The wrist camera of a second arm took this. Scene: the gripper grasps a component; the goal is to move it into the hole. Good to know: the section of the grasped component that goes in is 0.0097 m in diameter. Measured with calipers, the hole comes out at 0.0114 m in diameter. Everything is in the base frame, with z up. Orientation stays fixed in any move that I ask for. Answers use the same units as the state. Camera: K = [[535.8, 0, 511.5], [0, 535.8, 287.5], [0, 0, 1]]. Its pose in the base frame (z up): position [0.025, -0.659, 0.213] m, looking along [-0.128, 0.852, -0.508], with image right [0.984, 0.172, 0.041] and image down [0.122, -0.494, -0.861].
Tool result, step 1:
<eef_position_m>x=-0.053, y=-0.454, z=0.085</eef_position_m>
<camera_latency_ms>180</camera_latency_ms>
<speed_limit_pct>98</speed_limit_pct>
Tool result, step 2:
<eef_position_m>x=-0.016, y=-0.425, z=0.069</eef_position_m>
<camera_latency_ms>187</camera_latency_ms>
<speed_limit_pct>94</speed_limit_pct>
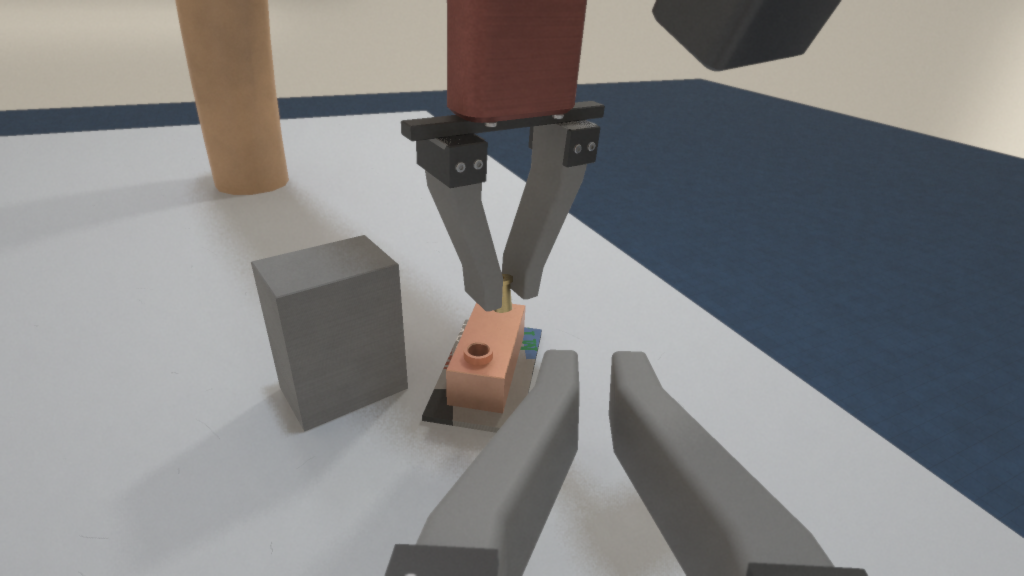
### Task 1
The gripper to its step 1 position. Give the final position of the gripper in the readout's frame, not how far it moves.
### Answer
x=-0.053, y=-0.454, z=0.085
